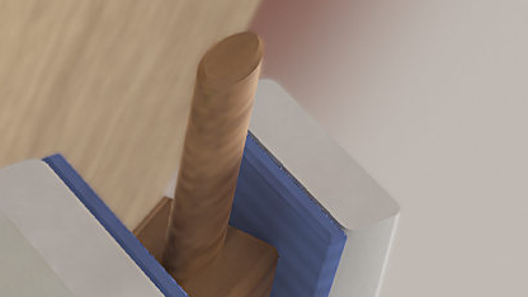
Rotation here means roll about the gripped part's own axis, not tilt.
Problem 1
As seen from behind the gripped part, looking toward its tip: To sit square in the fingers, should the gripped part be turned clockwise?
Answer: No

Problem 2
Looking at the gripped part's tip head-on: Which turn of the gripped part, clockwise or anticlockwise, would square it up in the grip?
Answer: Clockwise

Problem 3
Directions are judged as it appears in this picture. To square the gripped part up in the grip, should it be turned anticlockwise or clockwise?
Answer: Clockwise
